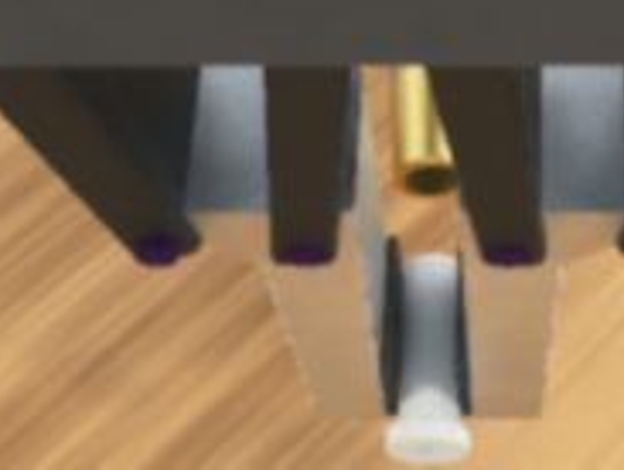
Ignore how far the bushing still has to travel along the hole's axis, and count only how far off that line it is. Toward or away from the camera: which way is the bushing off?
Away from the camera

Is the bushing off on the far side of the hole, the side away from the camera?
Yes

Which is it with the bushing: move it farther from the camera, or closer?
Move it closer to the camera, 7 mm.

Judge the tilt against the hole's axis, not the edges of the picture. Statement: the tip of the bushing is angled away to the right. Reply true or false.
true

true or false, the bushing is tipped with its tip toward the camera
true

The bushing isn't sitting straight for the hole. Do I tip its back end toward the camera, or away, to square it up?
Toward

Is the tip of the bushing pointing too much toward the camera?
Yes
